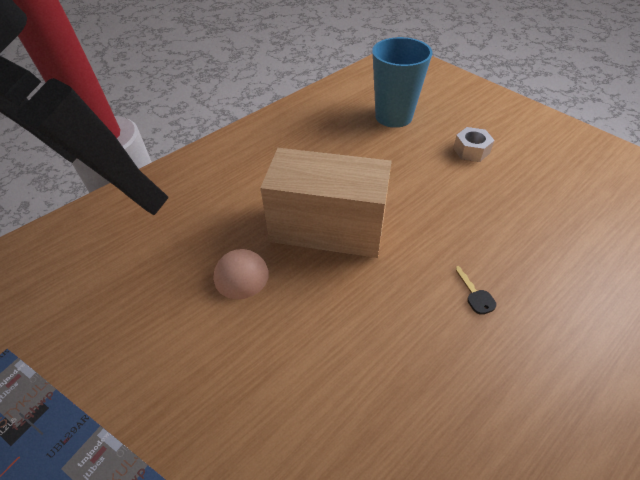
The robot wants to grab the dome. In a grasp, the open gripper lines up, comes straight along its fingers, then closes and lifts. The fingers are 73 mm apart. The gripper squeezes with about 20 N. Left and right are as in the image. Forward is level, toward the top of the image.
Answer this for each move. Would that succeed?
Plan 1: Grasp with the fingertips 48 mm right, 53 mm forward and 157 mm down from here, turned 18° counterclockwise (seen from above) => Yes
